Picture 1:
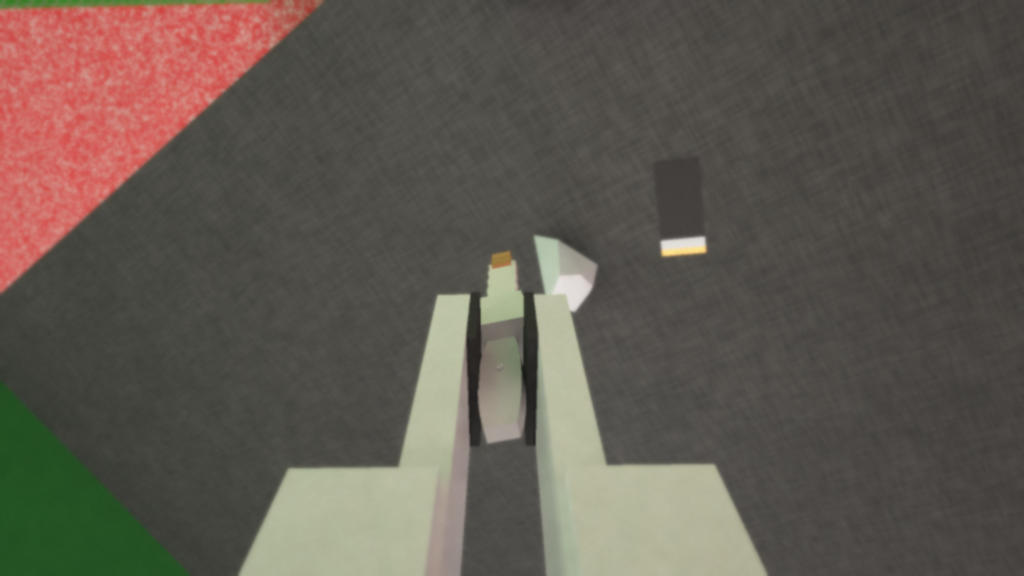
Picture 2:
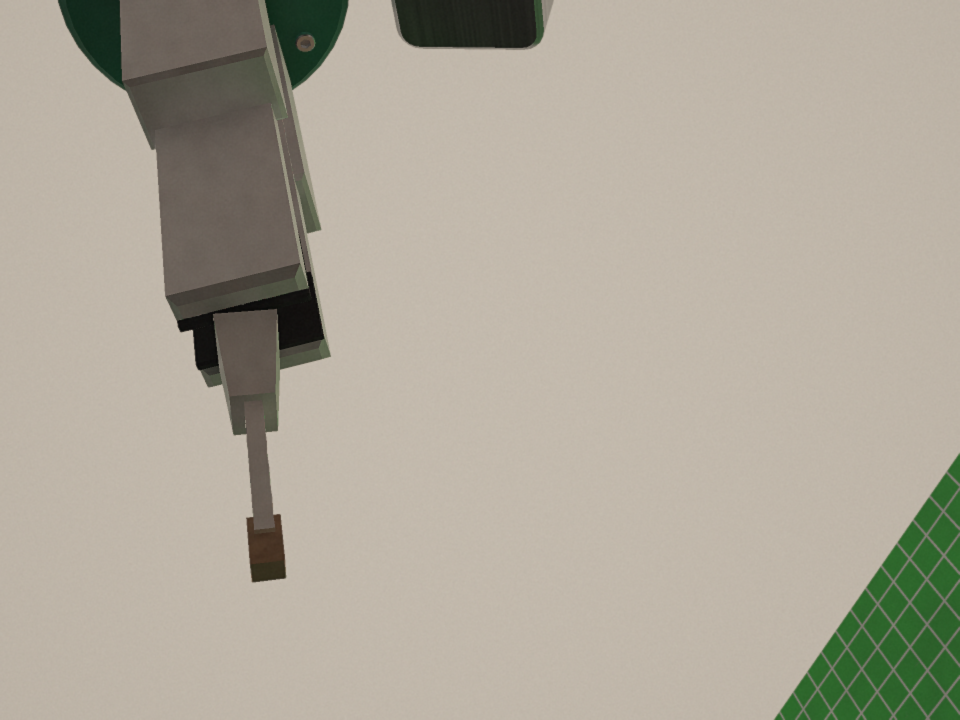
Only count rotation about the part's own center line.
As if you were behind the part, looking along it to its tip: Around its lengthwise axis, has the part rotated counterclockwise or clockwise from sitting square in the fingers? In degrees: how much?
Counterclockwise, 12.1 degrees
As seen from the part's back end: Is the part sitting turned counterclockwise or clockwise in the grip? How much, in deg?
Counterclockwise, 12.1 degrees
